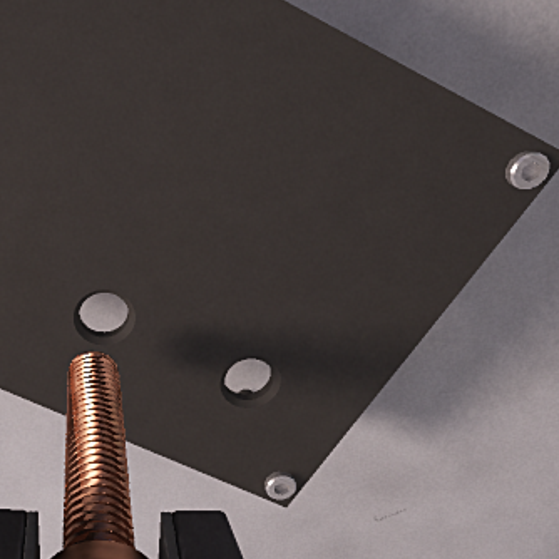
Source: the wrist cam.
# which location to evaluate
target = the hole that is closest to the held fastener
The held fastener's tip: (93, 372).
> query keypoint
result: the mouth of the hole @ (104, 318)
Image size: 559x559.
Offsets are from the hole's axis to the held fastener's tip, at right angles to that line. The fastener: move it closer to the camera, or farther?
Closer

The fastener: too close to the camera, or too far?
Too far
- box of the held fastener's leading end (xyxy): [68, 350, 118, 393]
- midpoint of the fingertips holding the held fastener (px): (99, 553)
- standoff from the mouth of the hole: 13.5 mm
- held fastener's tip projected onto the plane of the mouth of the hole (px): (92, 339)
